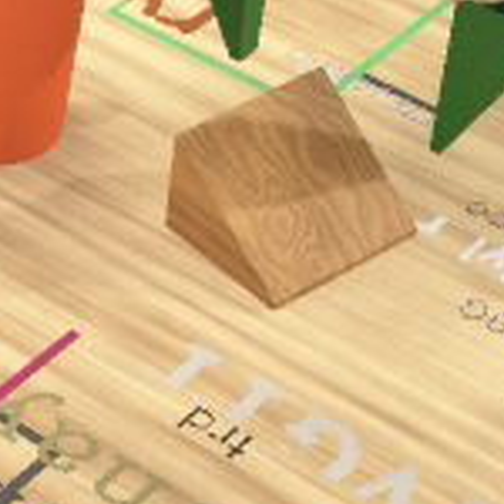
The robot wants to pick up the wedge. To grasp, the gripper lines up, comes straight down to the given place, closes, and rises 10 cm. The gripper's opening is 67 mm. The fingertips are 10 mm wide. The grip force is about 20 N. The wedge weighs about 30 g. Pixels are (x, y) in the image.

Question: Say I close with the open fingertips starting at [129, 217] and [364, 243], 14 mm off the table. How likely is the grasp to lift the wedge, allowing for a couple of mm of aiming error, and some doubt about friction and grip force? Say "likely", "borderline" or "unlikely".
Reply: unlikely
